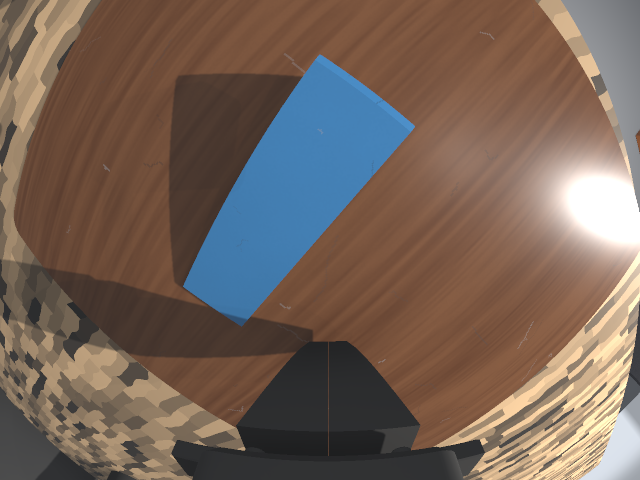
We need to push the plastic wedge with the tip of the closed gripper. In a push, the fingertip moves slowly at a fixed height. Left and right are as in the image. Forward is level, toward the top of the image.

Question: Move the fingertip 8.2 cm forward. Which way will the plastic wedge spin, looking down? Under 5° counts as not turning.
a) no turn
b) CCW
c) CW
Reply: b

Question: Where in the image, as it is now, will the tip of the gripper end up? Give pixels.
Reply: (330, 141)
